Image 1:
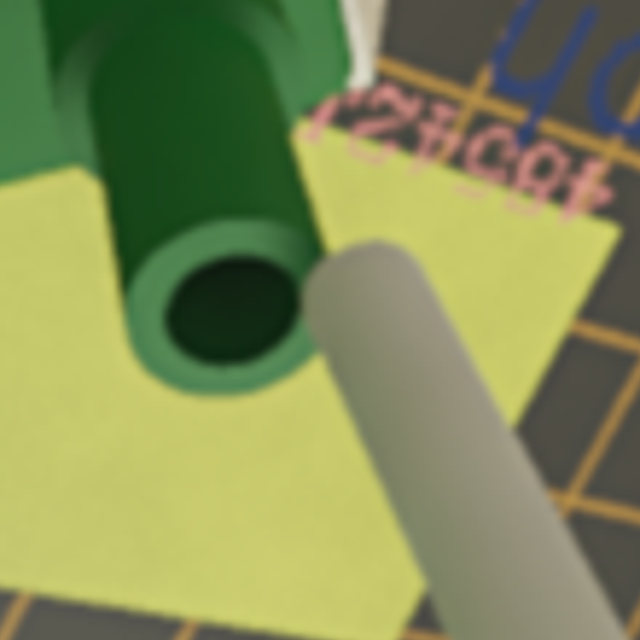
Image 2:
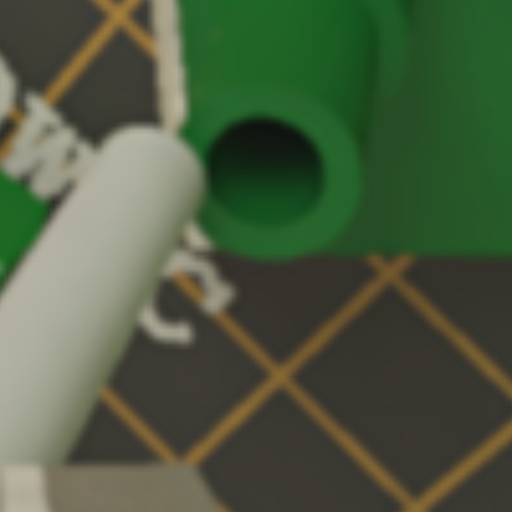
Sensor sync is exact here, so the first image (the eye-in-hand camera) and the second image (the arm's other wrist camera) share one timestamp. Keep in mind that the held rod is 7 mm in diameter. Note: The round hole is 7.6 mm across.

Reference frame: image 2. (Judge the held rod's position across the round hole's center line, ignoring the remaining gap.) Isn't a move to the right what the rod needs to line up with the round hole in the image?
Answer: Yes
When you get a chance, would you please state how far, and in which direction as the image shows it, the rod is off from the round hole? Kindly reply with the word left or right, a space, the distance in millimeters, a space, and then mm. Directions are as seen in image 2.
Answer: left 6.7 mm
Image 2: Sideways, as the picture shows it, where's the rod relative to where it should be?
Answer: Too far left
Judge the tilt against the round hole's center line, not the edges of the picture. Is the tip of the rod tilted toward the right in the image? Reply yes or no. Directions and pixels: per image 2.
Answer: yes
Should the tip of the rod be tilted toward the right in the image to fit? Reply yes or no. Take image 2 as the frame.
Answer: no
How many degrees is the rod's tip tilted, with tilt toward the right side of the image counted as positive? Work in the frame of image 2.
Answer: 4.9°
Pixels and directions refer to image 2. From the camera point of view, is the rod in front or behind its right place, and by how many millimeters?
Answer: Behind, 2.3 mm
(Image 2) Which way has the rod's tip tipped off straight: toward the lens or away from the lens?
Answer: Toward the lens, by 1.6°.
